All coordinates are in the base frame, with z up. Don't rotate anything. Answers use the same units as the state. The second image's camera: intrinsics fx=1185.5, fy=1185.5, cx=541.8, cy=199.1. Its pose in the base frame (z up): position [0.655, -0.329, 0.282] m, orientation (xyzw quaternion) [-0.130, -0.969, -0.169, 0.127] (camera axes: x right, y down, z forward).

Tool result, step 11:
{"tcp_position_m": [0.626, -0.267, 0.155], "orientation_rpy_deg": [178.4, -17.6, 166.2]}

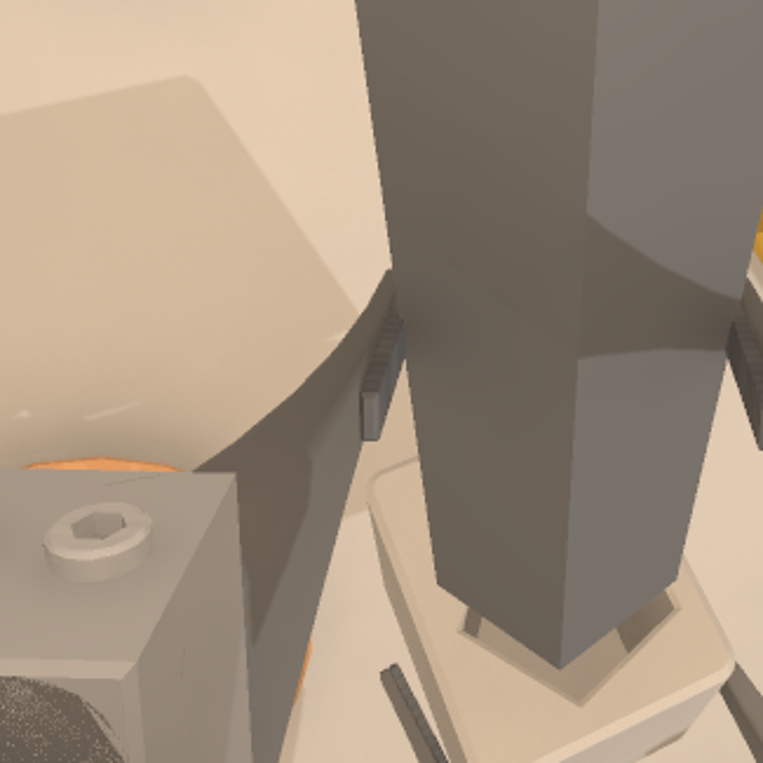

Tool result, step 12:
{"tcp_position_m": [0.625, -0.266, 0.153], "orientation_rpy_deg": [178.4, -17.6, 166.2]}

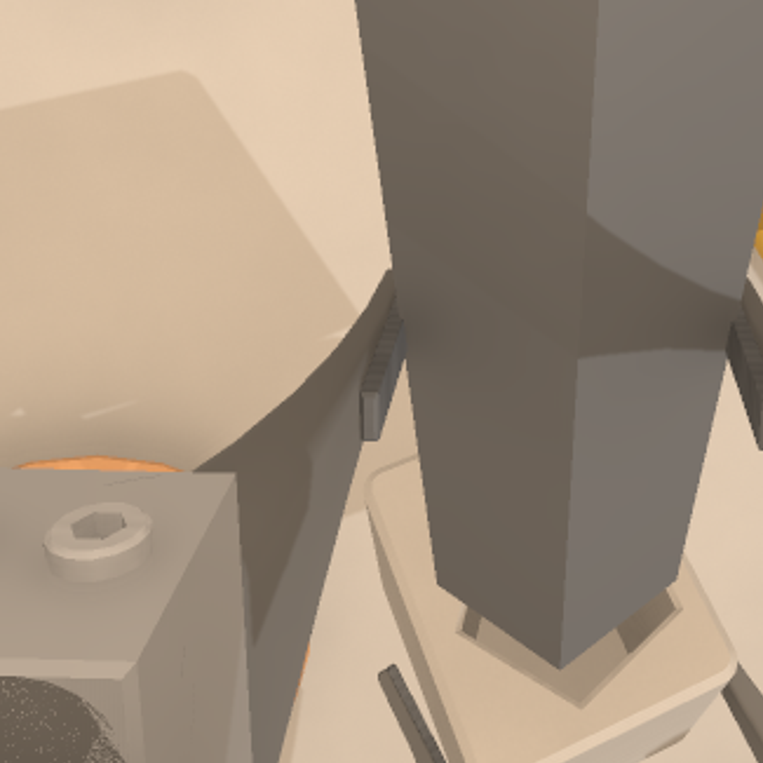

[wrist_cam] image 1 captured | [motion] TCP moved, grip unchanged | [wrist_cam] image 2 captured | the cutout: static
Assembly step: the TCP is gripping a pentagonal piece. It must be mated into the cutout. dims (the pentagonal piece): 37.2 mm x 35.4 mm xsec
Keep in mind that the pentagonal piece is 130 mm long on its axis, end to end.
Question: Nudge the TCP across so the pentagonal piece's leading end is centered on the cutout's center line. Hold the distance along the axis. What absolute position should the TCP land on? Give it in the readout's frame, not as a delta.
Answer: [0.621, -0.266, 0.153]
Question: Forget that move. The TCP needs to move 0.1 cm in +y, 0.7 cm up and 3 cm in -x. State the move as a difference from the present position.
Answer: [-0.030, 0.001, 0.007]
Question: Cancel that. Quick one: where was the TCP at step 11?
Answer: [0.626, -0.267, 0.155]
